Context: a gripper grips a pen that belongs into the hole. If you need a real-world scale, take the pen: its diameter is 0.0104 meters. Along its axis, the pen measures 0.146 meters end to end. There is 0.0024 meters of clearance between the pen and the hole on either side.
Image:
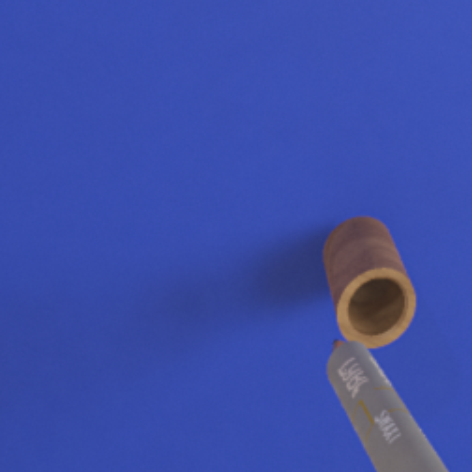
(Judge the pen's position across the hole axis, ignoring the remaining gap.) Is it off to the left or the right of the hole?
left

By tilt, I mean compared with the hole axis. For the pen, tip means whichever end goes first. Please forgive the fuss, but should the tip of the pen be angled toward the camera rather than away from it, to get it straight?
Yes

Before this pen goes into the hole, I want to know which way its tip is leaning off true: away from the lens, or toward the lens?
Away from the lens

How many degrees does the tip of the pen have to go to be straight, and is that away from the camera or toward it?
3.9°, toward the camera

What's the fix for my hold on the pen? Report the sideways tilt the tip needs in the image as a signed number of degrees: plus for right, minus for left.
7.3°

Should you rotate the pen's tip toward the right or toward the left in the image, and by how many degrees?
Toward the right, 7.3°

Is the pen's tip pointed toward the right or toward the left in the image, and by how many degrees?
Toward the left, 7.3°
